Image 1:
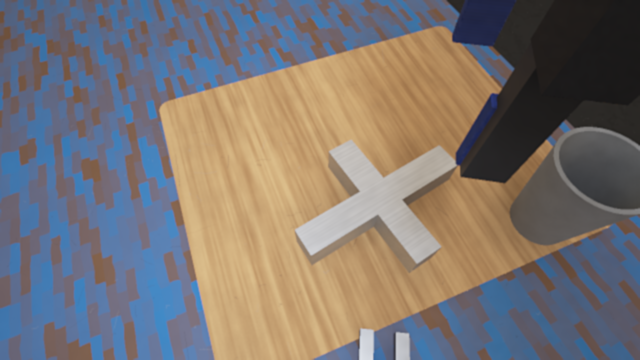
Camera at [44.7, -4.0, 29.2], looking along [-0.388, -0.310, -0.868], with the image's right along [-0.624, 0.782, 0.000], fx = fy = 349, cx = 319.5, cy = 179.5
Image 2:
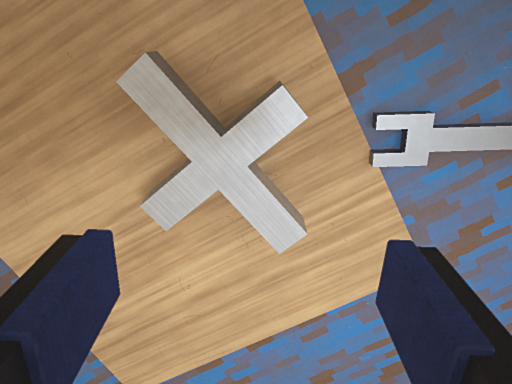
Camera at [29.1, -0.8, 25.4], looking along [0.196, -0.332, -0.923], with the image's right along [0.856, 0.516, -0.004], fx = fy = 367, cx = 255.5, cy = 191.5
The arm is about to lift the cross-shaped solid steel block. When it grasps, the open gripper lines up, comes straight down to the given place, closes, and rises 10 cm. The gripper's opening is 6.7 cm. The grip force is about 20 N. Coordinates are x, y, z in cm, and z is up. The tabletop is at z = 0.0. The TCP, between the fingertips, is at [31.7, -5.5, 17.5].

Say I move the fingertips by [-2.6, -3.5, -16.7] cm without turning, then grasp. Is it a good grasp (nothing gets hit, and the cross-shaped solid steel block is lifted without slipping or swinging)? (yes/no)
no

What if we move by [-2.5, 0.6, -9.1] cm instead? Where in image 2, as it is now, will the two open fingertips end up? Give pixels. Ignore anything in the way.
[141, 120] and [285, 125]

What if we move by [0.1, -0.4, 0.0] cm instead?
[116, 276] and [375, 284]

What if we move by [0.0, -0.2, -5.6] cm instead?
[165, 186] and [334, 192]

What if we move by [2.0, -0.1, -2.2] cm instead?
[197, 254] and [405, 261]

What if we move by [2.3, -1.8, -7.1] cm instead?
[202, 226] and [347, 231]

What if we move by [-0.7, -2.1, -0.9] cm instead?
[77, 286] and [307, 294]

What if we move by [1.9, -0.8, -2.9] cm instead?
[190, 257] and [384, 264]
